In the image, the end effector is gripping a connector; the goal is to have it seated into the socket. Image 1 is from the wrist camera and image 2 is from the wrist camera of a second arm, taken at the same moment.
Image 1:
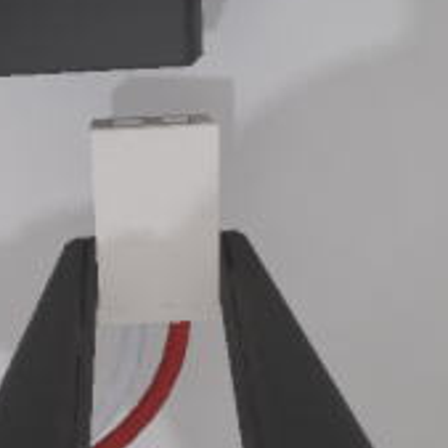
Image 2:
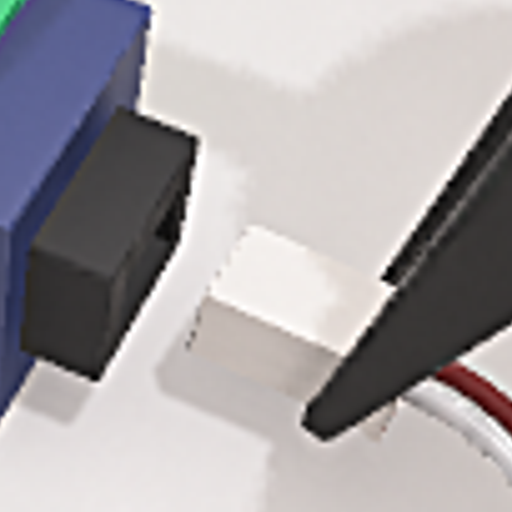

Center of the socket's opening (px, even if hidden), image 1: (92, 67)
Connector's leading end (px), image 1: (151, 121)
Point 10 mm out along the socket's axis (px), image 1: (98, 154)
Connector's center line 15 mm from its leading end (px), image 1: (155, 238)
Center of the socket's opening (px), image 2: (148, 261)
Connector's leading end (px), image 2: (218, 286)
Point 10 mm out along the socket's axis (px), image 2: (230, 294)
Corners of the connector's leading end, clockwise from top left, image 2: (250, 223), (232, 280), (186, 350), (203, 293)
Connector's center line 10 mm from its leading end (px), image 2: (297, 321)
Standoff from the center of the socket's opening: 7 mm
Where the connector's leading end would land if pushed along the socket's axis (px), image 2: (162, 263)
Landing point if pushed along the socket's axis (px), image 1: (148, 61)

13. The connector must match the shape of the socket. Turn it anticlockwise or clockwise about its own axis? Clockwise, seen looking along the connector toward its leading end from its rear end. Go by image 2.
Anticlockwise

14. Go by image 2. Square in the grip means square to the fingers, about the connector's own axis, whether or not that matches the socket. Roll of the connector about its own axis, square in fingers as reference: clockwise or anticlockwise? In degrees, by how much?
3.3° clockwise

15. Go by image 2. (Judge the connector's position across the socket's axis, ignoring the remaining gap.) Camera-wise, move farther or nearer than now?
Nearer

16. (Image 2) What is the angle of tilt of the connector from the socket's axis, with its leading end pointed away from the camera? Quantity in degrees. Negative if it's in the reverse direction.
-0.1

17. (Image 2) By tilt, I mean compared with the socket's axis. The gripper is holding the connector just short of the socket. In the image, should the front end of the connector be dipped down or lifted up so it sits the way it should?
down

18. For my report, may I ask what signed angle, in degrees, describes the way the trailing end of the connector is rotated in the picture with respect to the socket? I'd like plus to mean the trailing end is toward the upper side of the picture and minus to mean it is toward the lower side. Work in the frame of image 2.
-1.7°
